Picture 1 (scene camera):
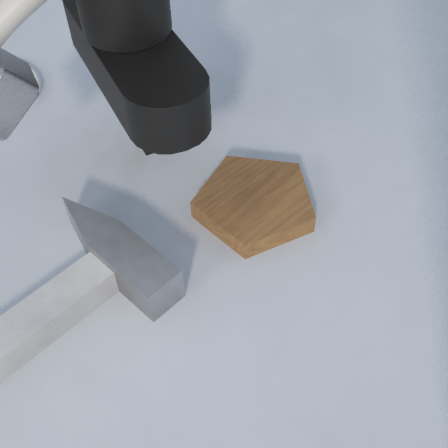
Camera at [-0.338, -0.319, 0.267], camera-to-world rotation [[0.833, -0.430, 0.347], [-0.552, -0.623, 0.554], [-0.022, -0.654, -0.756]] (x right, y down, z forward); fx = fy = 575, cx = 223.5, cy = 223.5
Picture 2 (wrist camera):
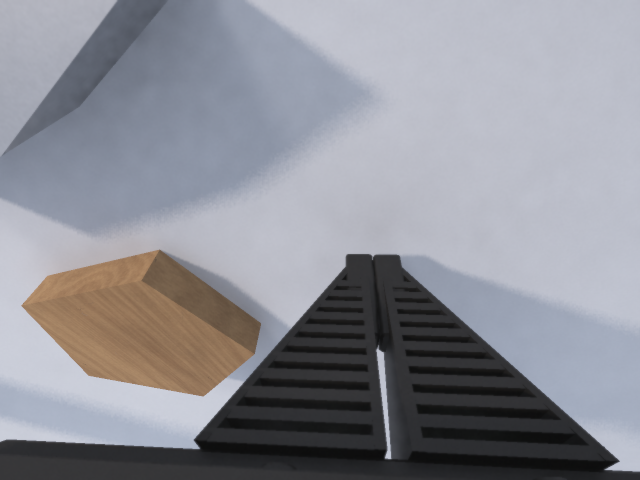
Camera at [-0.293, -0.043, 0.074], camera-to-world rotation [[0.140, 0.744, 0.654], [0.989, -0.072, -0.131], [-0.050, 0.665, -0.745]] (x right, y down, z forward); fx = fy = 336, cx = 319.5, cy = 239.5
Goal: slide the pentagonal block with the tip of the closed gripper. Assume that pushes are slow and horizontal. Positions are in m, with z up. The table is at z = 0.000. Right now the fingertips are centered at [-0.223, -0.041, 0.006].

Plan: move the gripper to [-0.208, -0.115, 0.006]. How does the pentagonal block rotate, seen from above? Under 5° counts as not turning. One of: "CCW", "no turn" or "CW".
CCW

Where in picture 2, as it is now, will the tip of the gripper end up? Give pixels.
[156, 308]

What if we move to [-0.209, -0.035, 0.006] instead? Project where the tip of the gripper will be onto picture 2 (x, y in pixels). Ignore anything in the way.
[395, 293]

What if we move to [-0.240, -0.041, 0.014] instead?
[371, 236]
